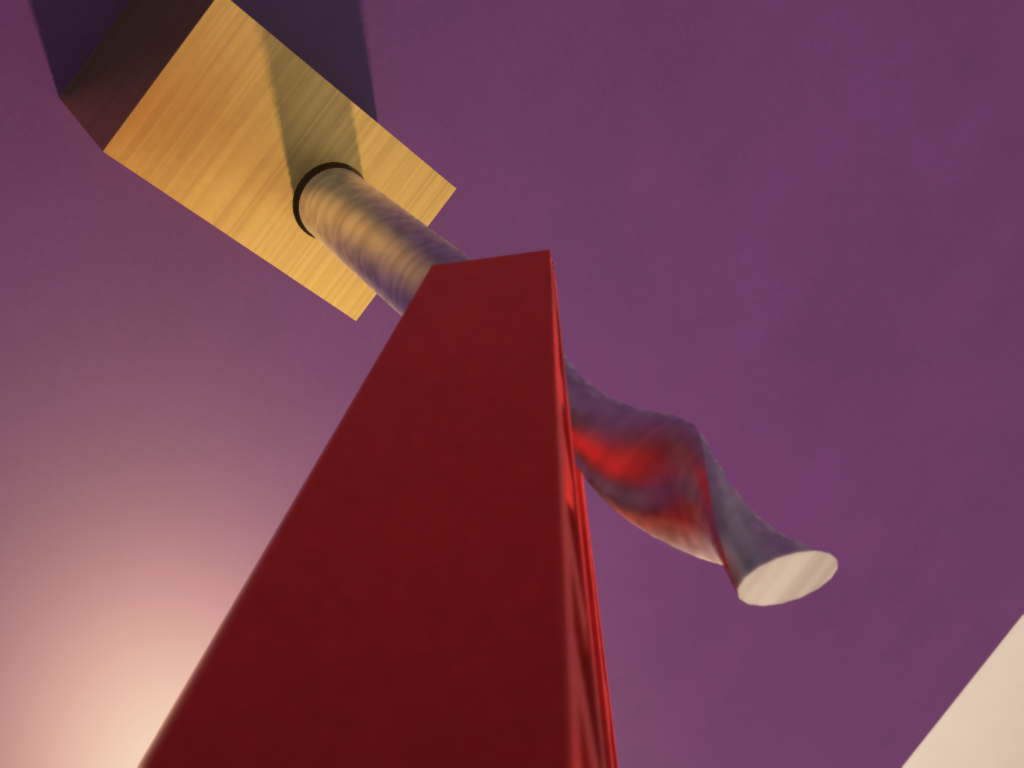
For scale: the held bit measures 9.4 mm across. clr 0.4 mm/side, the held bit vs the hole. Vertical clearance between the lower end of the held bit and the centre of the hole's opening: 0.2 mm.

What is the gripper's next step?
It's lined up and straight, so guide it straight in.
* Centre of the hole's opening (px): (331, 201)
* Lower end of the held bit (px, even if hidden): (331, 202)
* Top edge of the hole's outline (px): (328, 162)
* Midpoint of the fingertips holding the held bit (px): (505, 336)
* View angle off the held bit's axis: 28°
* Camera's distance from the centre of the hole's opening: 15.3 cm
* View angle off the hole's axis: 28°
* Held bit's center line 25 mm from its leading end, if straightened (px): (415, 271)
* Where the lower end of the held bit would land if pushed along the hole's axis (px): (331, 201)
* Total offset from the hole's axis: 0 mm
